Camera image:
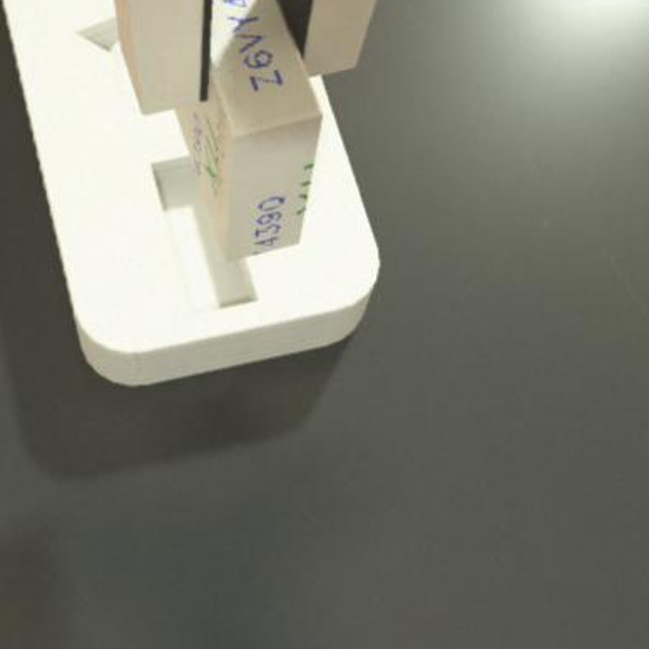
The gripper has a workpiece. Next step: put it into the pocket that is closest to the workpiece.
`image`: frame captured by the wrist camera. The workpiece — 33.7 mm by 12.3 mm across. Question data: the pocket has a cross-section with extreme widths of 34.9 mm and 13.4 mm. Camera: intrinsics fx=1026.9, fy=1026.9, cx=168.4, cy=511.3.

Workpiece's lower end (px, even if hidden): (232, 169)
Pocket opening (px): (203, 230)
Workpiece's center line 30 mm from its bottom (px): (240, 32)
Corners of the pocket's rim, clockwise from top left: (149, 163), (215, 149), (258, 301), (190, 315)
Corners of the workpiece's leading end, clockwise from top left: (173, 98), (235, 83), (294, 243), (228, 260)
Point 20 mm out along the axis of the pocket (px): (205, 168)
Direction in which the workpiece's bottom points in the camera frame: [0.02, 0.30, 0.95]
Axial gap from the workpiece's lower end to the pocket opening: 32 mm
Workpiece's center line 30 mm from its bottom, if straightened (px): (243, 35)

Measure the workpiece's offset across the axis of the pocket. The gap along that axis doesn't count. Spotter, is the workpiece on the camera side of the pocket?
Yes

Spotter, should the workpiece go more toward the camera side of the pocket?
No

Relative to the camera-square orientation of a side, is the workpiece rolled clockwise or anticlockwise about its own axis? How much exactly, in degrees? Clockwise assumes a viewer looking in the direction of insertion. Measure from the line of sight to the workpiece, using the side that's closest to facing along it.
Anticlockwise, 20°

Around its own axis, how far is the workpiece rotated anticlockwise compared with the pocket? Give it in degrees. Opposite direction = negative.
3

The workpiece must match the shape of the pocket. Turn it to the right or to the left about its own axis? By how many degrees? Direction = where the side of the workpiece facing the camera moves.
Left, 3°
